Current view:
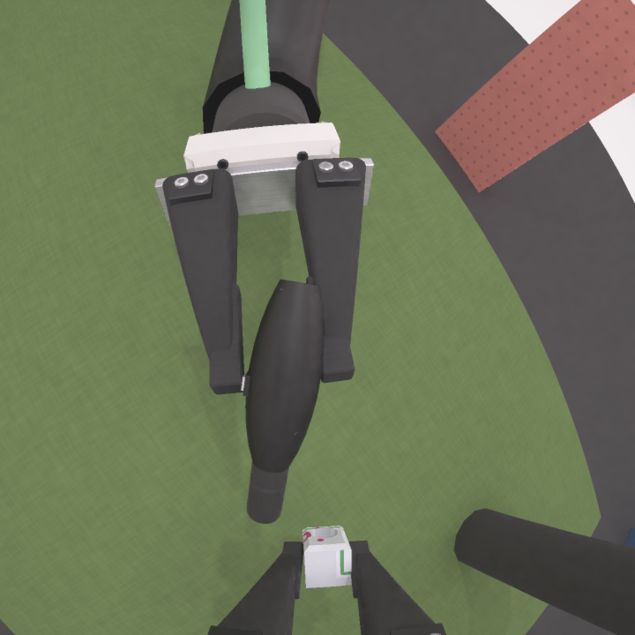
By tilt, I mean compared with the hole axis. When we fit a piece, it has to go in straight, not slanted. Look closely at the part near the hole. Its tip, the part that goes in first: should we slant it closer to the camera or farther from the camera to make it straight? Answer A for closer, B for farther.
A
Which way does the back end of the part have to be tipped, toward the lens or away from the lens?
Away from the lens
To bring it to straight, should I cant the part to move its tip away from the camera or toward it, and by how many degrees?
Tip toward the camera, 18°
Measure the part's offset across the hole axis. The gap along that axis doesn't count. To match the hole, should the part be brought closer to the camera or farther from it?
Farther
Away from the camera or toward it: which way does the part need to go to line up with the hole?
away
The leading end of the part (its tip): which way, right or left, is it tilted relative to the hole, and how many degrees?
Left, 11°
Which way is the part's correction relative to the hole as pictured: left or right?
Right
